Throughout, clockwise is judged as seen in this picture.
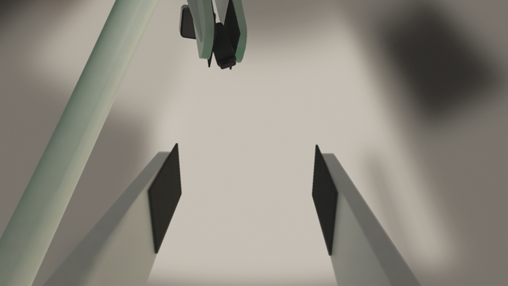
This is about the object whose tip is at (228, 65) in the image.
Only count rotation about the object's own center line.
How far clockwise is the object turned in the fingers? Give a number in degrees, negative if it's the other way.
-26
